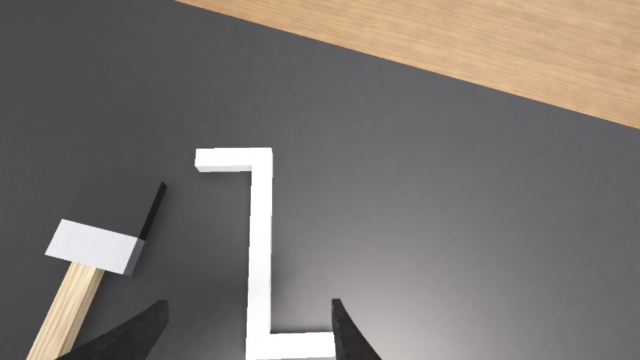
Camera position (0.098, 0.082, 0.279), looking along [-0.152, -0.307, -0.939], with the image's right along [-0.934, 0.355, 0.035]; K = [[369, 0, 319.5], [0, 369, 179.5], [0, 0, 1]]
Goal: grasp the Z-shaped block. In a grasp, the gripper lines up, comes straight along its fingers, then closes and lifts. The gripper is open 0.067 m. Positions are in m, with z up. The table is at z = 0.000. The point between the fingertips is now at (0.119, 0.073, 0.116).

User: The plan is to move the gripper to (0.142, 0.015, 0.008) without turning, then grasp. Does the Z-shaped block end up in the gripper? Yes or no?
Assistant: No
